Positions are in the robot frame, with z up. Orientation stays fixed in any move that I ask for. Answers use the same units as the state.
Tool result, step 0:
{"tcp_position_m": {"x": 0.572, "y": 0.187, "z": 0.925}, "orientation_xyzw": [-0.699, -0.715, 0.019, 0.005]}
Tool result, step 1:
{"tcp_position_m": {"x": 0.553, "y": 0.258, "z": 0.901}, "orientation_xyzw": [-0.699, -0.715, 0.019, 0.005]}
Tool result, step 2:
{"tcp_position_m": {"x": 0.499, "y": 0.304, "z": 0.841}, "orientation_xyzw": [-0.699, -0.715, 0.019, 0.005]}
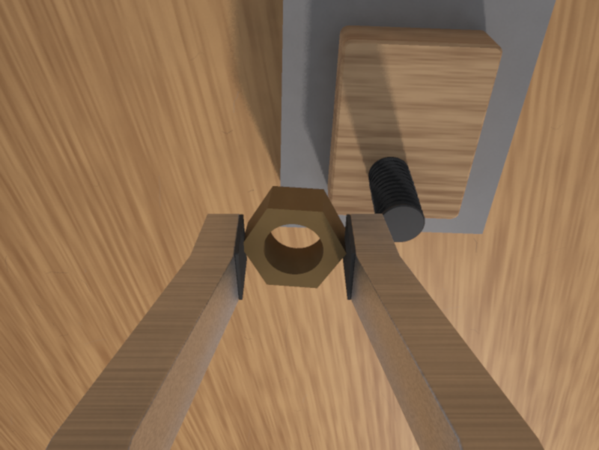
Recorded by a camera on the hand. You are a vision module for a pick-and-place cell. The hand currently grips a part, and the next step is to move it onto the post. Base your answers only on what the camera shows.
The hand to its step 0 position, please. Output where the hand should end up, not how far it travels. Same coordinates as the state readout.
{"x": 0.572, "y": 0.187, "z": 0.925}
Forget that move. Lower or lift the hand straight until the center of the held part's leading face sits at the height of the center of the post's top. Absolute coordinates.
{"x": 0.499, "y": 0.304, "z": 0.830}
